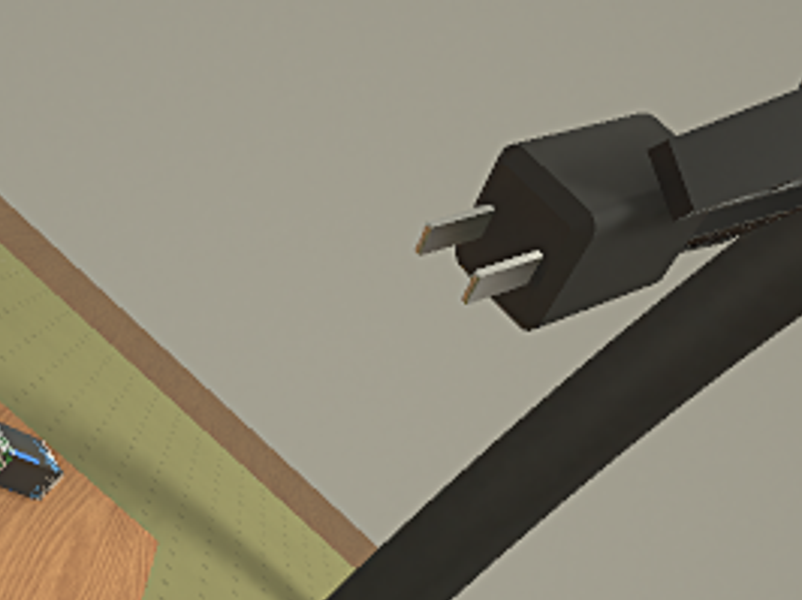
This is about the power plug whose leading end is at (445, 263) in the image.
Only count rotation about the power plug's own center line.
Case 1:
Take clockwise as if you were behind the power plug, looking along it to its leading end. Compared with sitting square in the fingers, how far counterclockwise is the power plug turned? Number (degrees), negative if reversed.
-30

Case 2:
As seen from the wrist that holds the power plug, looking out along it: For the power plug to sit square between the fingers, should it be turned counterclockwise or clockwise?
counterclockwise

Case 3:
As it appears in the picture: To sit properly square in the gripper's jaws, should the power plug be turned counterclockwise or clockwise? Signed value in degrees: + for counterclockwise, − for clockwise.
-30
